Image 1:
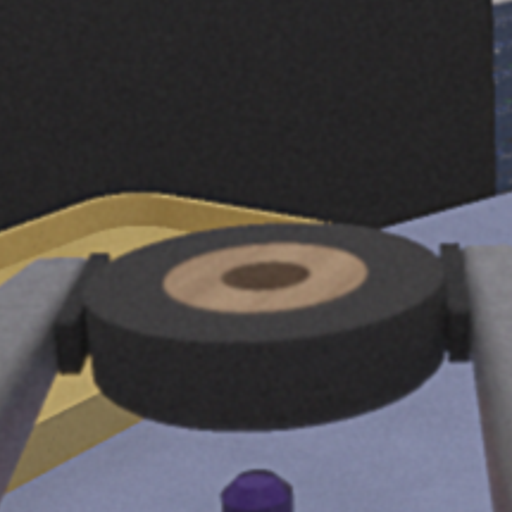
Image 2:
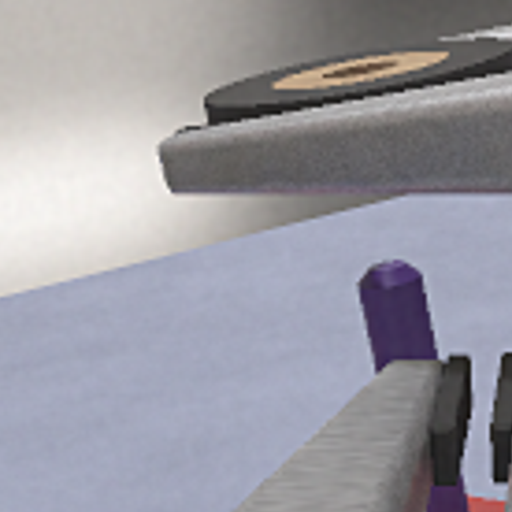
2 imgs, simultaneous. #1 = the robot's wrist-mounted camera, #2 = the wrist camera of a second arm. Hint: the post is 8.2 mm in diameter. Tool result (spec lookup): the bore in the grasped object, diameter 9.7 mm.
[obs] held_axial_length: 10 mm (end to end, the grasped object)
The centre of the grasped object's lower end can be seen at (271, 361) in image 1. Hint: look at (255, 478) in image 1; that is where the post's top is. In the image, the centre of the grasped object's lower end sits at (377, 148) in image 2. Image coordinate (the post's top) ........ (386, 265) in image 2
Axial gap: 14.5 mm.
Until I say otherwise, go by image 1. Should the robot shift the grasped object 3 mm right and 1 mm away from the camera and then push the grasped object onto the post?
No. That move goes the wrong way. Shift the grasped object 3 mm left and 1 mm away from the camera. Then guide it straight on.

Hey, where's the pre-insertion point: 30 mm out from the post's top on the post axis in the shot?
(238, 224)

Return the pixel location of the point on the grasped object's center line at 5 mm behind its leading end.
(268, 318)

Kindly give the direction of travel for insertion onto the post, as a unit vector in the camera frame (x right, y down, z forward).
[0.03, 0.96, 0.29]

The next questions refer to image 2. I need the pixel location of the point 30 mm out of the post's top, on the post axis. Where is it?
(336, 28)

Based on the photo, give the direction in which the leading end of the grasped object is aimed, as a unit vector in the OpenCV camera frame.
[0.15, 0.95, 0.28]

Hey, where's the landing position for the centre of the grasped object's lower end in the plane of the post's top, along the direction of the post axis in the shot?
(400, 259)

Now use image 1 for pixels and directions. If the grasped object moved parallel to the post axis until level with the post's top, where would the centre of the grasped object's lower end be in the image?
(278, 481)
